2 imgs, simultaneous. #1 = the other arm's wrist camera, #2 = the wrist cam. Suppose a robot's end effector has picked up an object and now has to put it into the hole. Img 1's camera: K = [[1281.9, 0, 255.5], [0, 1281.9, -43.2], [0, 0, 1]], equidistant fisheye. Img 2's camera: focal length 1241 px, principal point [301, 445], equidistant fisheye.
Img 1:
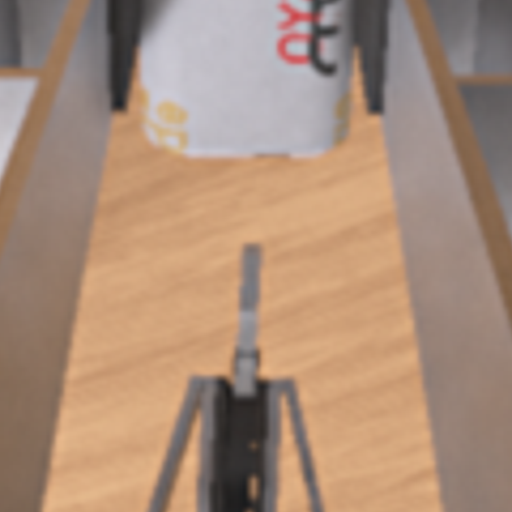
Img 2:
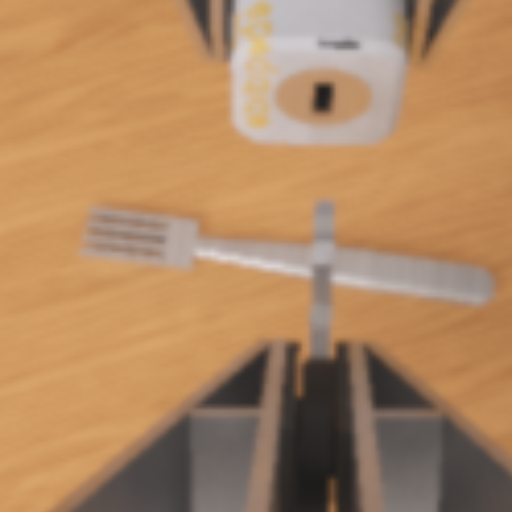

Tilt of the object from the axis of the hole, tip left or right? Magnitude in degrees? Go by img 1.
Right, 2 deg
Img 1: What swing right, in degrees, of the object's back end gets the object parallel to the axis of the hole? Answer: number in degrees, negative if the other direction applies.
2
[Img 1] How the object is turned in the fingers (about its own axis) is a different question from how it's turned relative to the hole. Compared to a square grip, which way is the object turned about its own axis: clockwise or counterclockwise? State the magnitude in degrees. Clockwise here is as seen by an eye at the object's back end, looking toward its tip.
Hard to tell from this view: somewhere between 7 deg clockwise and 25 deg counterclockwise. A closer look or another angle would help.
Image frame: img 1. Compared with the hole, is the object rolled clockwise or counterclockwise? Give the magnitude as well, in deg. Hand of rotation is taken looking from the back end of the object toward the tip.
Unclear from this view: somewhere between 24 deg clockwise and 7 deg counterclockwise. I'd look again from closer, or from another side.
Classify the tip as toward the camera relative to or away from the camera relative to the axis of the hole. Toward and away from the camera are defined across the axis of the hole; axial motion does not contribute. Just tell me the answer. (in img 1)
Toward
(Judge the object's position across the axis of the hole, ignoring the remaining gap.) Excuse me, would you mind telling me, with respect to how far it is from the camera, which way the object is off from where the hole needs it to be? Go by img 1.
Too near the camera
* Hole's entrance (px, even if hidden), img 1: [253, 106]
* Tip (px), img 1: [252, 249]
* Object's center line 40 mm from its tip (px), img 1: [240, 475]
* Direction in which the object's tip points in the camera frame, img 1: [0.04, -0.89, -0.45]
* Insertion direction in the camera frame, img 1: [0.01, -0.89, -0.45]
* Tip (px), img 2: [325, 205]
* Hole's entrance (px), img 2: [323, 97]
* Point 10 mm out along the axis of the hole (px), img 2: [323, 164]
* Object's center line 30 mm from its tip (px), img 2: [316, 449]
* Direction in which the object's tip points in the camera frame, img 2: [0.04, -0.94, 0.35]
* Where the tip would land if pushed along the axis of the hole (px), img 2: [325, 83]
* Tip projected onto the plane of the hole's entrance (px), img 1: [254, 121]
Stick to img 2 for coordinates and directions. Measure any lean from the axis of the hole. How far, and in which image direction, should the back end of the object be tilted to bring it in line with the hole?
2° to the right
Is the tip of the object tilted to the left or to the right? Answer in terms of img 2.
The tip is tilted to the right.
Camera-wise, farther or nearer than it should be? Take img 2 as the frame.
Nearer
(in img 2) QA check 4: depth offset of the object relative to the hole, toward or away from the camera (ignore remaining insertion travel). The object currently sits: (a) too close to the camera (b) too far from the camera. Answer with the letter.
a
